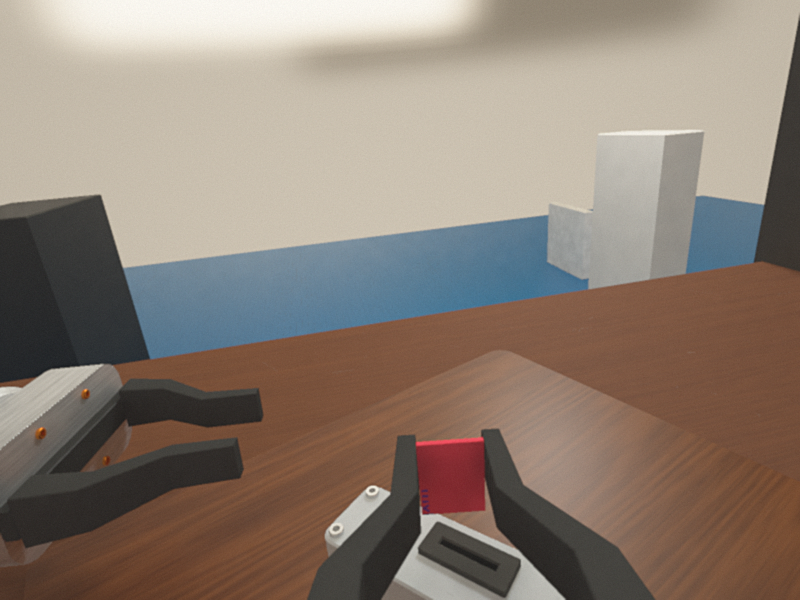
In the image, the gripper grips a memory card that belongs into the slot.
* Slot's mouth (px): (468,553)
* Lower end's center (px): (453,511)
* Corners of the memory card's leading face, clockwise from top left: (421,511), (484,506), (485,511), (421,515)
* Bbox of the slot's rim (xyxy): [439, 537, 498, 570]
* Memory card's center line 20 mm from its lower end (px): (451,468)
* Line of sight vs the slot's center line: 41 degrees
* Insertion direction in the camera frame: [0.08, 0.94, 0.34]
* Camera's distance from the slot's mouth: 21.2 cm
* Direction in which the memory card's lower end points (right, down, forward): [0.08, 0.94, 0.34]
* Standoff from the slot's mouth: 23 mm
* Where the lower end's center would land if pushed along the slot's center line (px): (455,555)
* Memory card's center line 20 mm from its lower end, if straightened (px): (451,468)
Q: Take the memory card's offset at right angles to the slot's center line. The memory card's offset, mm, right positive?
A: -5 mm
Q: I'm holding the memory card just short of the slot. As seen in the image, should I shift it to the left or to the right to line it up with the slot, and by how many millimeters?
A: To the right, 5 mm
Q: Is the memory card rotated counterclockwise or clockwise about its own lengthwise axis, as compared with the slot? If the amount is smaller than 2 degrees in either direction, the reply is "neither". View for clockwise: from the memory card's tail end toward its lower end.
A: Counterclockwise
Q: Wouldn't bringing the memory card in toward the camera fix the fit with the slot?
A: No
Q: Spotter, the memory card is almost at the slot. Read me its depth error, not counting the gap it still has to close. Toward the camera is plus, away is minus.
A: +1 mm
